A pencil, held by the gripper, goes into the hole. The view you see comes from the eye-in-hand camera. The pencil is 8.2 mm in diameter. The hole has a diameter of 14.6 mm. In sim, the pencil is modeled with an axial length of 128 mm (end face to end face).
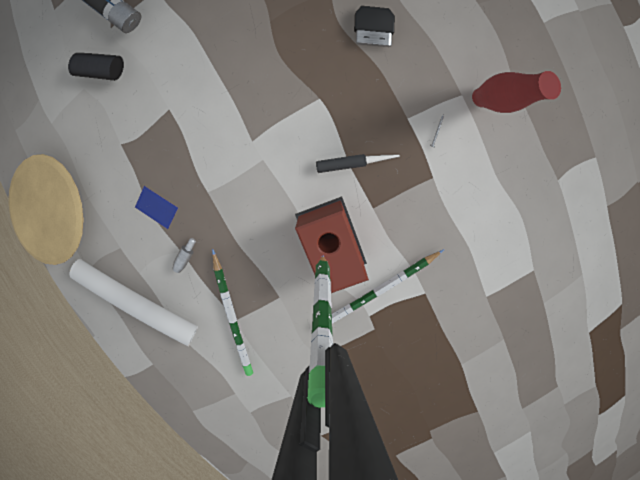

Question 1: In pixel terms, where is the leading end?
(322, 256)
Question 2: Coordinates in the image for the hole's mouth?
(328, 243)
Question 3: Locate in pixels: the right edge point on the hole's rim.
(339, 243)
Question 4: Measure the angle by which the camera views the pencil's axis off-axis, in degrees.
19 degrees
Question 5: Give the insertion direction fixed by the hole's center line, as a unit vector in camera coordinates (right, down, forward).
[0.01, -0.29, 0.96]
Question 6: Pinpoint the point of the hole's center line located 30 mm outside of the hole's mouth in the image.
(329, 258)
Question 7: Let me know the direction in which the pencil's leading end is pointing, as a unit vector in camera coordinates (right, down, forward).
[0.01, -0.29, 0.96]
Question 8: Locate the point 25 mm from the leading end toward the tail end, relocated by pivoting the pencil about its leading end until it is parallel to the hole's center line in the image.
(322, 271)
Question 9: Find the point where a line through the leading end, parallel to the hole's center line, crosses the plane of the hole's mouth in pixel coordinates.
(322, 244)
